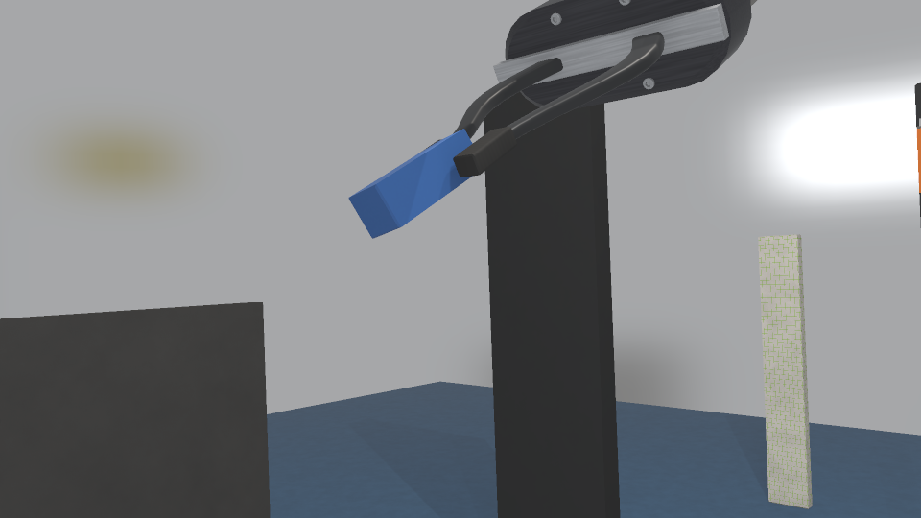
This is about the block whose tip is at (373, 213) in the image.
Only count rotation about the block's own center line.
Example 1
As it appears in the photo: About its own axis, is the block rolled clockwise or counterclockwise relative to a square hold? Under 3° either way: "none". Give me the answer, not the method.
Counterclockwise
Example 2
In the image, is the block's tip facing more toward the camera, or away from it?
Toward
